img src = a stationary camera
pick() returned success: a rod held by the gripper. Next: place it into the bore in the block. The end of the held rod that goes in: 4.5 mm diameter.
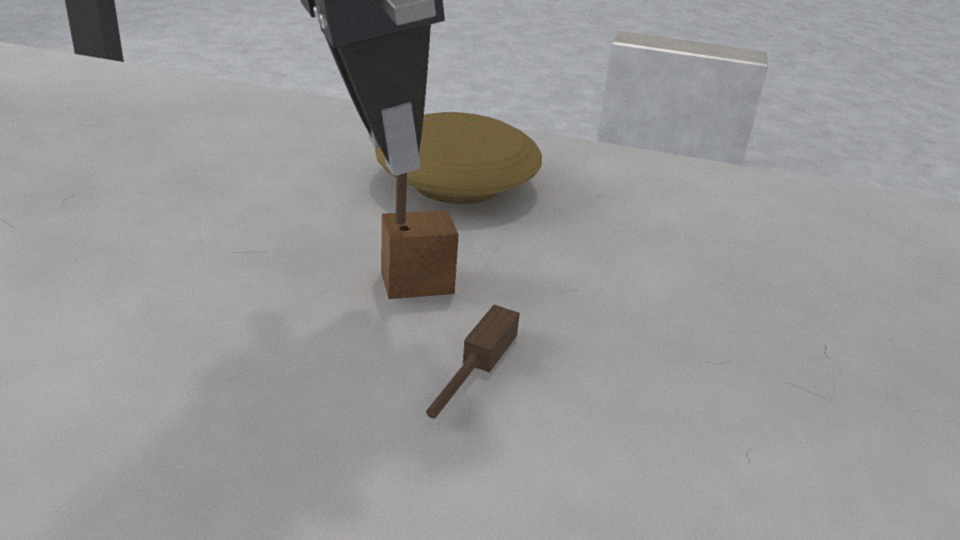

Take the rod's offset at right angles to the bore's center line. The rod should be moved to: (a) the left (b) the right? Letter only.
b
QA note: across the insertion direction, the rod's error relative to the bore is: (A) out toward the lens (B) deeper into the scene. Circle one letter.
A
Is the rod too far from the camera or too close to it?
Too close to the camera, by 2.3 mm.
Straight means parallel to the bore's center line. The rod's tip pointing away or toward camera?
away
